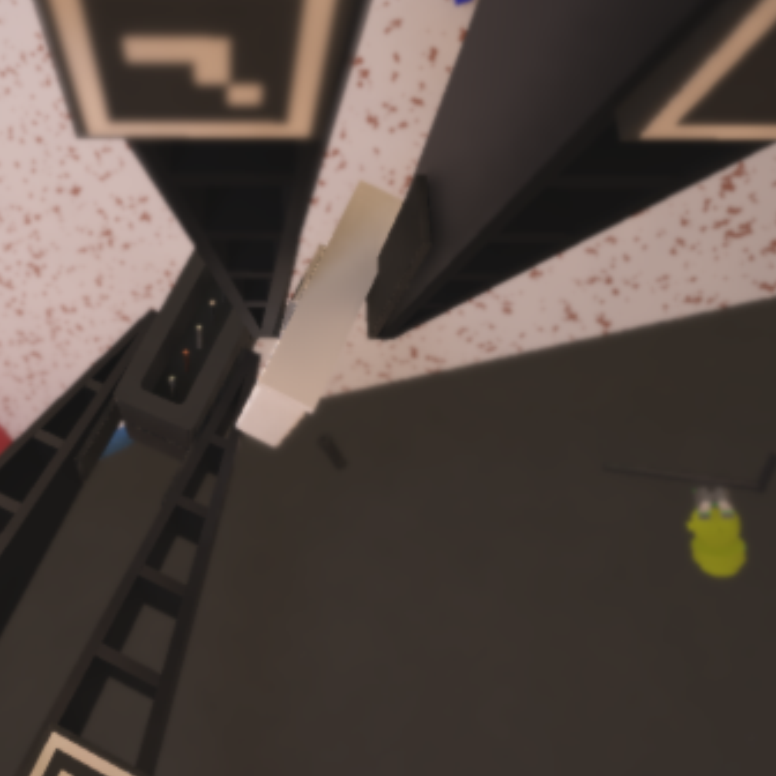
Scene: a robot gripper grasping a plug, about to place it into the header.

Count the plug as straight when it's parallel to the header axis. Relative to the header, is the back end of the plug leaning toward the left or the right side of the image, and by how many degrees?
Toward the right side, 8 degrees
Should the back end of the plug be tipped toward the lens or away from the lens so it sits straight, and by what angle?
Away from the lens, 3°
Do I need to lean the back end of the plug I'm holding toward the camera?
No.
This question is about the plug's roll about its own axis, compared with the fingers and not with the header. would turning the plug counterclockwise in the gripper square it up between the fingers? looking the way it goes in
yes
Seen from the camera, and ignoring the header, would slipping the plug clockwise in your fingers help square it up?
No
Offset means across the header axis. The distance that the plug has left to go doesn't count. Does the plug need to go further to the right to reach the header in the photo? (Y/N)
N
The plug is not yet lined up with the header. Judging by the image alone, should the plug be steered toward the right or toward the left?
Toward the left
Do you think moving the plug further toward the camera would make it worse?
Yes
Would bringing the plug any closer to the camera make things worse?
Yes
